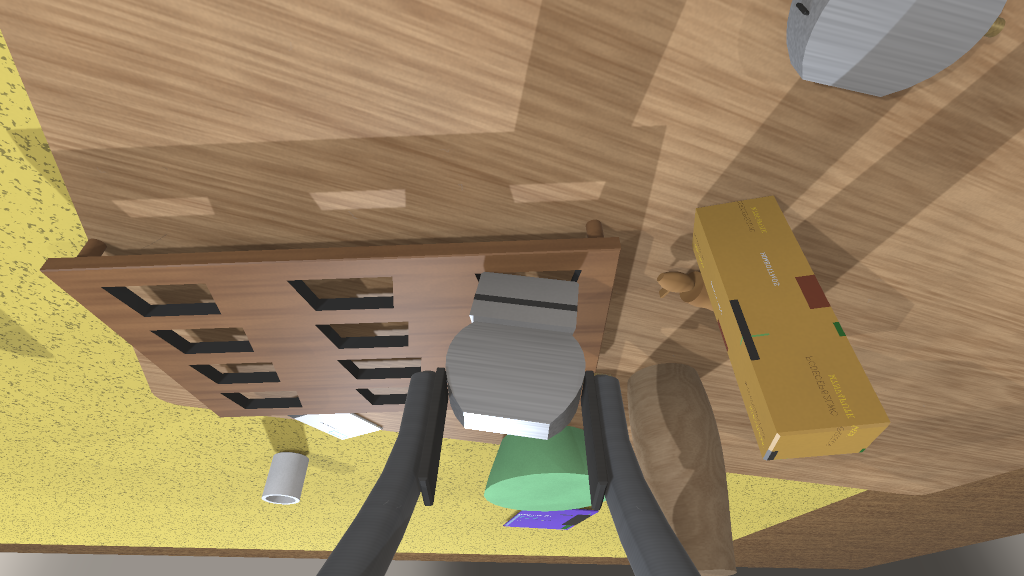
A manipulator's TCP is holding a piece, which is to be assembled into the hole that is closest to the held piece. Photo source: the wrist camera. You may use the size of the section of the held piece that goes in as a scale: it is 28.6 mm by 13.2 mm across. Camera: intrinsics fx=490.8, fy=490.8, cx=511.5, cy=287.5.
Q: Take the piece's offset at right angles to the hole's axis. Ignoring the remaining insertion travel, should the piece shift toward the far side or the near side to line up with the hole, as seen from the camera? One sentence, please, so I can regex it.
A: It should shift toward the far side.
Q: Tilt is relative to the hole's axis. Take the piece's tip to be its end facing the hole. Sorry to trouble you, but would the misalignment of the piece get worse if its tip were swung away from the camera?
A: Yes
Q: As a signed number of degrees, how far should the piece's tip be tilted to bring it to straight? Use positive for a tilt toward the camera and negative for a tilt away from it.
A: +10°
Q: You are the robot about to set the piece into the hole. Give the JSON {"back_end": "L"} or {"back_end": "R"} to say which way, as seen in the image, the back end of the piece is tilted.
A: {"back_end": "L"}
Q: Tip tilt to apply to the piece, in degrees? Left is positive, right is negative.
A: +9°
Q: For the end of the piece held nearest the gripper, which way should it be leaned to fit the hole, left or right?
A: right
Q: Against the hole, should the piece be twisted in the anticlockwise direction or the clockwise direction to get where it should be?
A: anticlockwise
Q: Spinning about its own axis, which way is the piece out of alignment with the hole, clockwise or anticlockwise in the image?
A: It's out clockwise.
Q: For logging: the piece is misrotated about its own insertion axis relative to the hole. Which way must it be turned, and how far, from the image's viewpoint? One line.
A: counterclockwise 3 degrees
